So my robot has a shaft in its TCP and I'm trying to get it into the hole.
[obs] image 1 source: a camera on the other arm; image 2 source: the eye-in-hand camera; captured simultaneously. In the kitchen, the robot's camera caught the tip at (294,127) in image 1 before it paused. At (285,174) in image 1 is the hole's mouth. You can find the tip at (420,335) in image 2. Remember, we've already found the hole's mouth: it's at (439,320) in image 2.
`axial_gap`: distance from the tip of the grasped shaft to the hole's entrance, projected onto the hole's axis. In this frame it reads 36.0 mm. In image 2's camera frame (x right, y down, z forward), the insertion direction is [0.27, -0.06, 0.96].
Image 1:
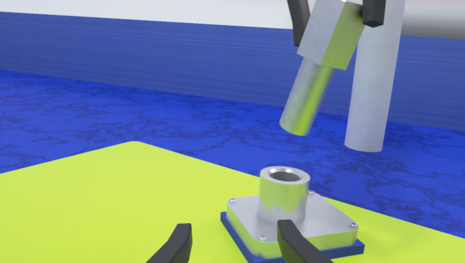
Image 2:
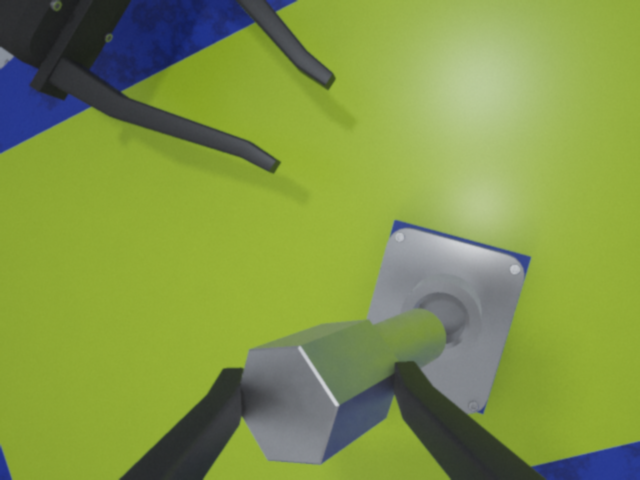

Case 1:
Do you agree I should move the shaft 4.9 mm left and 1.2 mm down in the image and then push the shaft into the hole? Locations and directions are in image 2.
No. That move goes the wrong way. Tilt the shaft's back end 18.4° right, pivoting on its tip. Move the shaft 4.9 mm right and 1.2 mm down in the image. Then guide it straight in.
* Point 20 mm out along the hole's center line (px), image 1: (288,147)
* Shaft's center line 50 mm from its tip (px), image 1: (322,56)
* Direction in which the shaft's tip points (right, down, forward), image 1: [-0.26, 0.83, 0.49]
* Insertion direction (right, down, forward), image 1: [-0.06, 0.96, 0.27]
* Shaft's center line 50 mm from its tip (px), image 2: (352,369)
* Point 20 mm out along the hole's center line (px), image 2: (436,330)
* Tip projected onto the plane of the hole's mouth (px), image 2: (428,317)
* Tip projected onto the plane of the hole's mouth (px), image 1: (288,177)

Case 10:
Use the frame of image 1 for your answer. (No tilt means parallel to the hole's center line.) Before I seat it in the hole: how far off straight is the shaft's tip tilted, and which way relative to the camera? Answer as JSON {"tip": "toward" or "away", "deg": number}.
{"tip": "away", "deg": 12.3}

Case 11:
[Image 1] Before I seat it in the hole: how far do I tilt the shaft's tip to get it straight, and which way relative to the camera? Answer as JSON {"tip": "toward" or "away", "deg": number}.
{"tip": "toward", "deg": 12.3}

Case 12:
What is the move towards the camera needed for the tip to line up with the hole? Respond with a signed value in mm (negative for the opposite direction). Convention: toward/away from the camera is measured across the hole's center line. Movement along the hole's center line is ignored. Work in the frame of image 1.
-4.3
